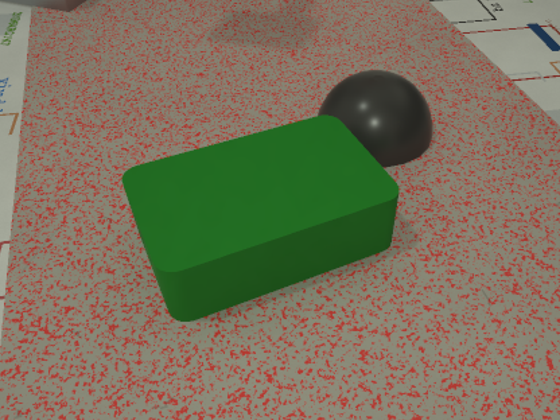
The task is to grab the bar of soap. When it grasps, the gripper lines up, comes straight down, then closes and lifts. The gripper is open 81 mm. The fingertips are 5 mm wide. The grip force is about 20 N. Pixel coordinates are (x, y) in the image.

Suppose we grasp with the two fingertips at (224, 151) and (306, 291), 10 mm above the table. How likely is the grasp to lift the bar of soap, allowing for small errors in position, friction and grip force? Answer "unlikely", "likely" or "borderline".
likely
